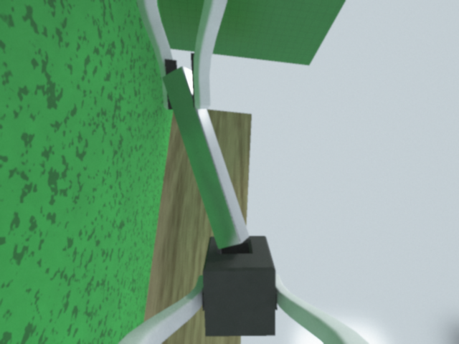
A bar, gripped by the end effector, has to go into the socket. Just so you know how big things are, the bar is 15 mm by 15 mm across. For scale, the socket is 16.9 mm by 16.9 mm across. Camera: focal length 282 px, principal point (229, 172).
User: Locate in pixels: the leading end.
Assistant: (234, 242)

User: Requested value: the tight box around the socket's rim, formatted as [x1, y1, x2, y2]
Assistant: [219, 240, 249, 252]

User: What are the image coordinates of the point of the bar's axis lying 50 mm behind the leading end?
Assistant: (207, 160)

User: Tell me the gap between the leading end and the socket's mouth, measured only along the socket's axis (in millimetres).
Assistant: 4.6 mm

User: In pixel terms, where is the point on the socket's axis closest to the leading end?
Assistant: (234, 238)

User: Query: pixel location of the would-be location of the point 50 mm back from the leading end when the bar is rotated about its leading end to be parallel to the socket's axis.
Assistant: (232, 156)

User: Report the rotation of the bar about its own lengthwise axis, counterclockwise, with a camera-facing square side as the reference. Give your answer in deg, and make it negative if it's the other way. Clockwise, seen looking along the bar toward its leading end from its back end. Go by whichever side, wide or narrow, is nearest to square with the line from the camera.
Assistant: -26

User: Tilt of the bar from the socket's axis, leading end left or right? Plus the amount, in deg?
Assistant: right, 18°

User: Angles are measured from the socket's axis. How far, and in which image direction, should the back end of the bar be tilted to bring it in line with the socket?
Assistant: 18° to the right

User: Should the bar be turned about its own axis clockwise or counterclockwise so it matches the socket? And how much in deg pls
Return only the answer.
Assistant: counterclockwise, 20°

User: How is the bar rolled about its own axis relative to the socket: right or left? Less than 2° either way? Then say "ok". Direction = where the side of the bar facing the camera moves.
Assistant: left

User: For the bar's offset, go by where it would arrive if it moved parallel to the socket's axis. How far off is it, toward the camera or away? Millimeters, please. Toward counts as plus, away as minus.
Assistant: +5.1 mm

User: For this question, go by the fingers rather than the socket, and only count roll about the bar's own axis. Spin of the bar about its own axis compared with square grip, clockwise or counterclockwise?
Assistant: counterclockwise

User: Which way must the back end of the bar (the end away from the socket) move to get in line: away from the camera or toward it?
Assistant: Toward it

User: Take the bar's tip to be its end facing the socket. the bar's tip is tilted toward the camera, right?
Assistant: yes

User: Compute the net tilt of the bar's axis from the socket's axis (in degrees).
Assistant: 22°
